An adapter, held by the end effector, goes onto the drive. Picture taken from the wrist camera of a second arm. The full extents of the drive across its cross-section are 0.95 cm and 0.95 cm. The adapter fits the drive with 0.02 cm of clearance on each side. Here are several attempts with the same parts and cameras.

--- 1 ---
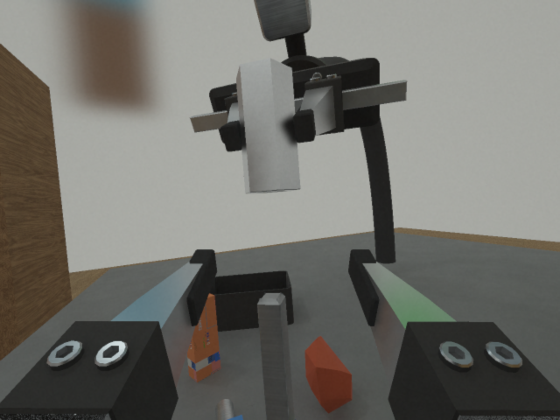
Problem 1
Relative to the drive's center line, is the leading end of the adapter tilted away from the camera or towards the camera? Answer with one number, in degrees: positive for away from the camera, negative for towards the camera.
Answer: 0

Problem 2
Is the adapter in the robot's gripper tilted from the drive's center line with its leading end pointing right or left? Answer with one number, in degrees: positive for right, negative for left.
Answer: 0

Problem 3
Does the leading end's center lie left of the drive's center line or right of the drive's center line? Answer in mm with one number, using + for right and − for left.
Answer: +4

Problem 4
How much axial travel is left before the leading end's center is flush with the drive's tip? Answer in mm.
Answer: 42 mm

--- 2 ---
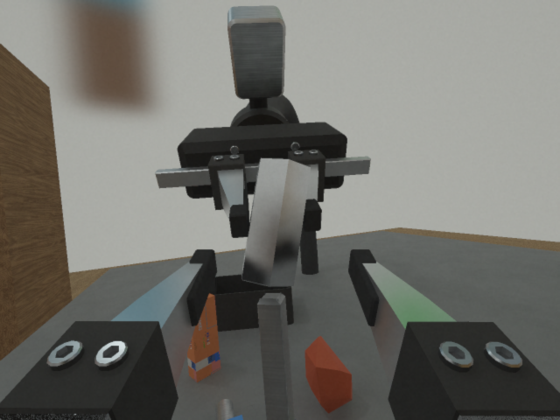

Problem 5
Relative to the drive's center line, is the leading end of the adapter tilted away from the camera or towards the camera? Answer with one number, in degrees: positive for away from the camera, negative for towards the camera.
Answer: -6

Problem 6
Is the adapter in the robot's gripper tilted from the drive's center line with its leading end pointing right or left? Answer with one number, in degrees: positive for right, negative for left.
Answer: -13

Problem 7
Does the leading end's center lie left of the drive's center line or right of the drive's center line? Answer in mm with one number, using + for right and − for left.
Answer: -1

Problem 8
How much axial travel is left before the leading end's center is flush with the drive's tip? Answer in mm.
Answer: 8 mm

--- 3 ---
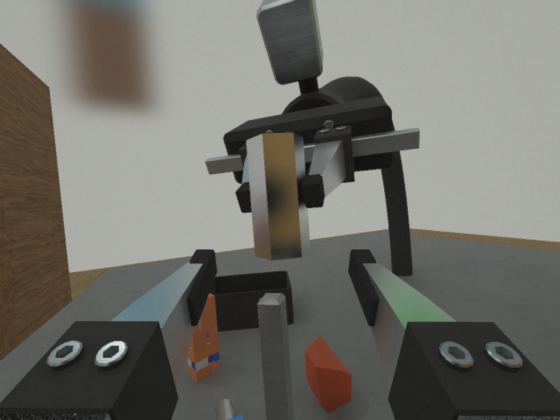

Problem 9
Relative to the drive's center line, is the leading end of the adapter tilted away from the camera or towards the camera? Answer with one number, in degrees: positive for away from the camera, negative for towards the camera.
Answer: +1

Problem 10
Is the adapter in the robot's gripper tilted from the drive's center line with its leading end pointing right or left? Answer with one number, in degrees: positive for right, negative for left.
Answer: 0

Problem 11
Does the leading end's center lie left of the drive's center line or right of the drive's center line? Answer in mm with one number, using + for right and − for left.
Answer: +6

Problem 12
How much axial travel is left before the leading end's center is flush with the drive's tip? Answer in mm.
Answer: 17 mm

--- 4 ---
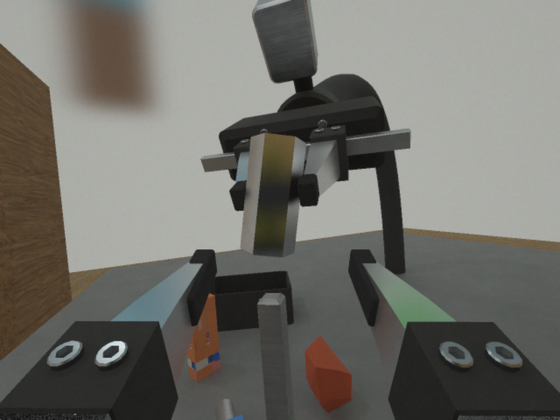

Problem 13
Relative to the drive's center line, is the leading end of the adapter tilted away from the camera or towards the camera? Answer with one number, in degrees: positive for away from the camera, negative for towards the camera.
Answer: +1

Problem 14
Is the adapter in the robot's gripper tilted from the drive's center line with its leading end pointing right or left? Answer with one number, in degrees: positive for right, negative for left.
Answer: -10

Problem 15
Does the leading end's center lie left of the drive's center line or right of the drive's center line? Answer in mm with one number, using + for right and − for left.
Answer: 0

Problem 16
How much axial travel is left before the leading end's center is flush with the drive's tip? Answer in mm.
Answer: 18 mm

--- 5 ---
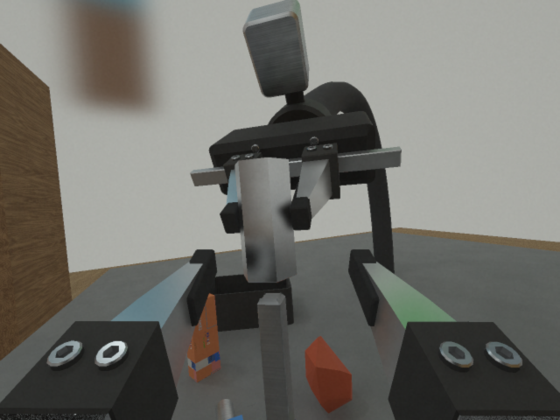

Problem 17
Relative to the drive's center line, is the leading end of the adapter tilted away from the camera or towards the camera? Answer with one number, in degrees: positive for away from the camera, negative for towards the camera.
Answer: 0

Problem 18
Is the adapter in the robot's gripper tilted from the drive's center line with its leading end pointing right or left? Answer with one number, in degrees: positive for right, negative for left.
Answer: 0

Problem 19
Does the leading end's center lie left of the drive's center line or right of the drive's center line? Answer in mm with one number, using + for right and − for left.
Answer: 0

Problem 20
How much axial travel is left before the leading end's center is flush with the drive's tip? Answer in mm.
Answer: 8 mm

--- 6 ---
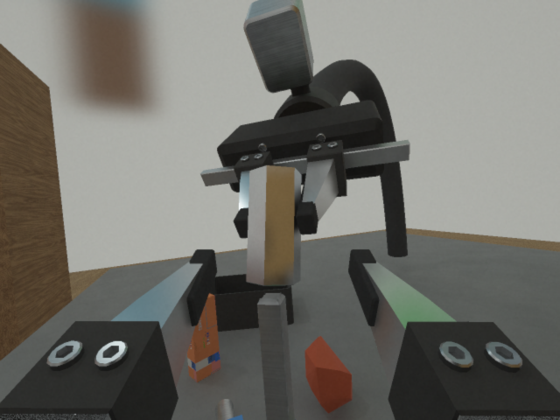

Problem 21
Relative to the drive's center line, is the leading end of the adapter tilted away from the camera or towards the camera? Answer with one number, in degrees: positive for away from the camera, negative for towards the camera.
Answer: -9

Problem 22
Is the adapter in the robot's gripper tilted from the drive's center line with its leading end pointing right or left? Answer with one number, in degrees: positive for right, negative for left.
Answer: -6

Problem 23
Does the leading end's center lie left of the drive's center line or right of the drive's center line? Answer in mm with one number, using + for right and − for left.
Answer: +2

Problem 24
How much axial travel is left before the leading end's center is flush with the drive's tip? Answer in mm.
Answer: 5 mm

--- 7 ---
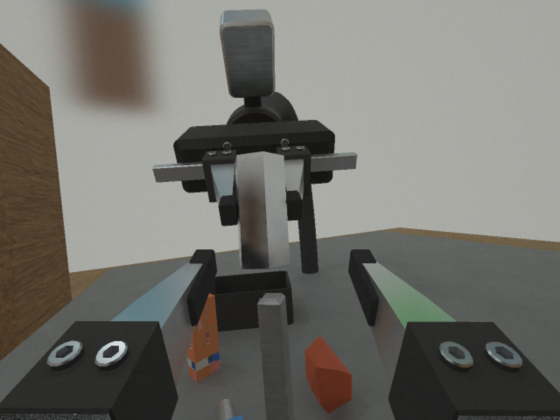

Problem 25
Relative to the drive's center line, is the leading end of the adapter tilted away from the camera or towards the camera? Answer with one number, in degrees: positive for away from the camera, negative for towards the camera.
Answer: -5

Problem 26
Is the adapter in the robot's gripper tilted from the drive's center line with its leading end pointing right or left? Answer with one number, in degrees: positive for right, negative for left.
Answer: -1

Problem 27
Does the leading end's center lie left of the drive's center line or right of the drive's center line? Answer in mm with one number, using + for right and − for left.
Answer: -2

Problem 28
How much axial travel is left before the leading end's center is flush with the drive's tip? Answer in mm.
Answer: 11 mm

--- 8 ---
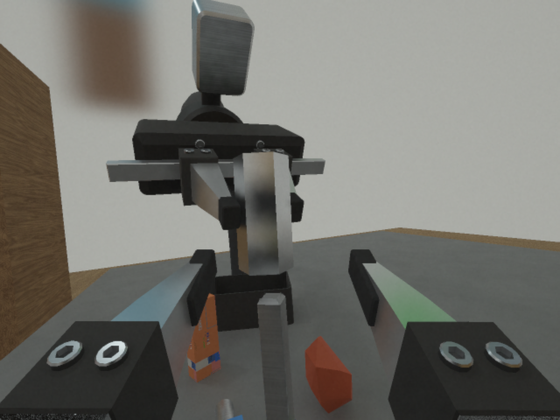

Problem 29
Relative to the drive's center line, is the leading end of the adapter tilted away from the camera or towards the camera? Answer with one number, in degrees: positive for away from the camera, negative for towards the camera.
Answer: 0

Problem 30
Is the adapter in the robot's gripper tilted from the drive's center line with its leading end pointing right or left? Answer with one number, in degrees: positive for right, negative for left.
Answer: -2

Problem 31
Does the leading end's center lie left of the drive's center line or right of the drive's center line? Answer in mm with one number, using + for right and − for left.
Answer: -1

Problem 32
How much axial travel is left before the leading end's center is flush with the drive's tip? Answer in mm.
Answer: 11 mm
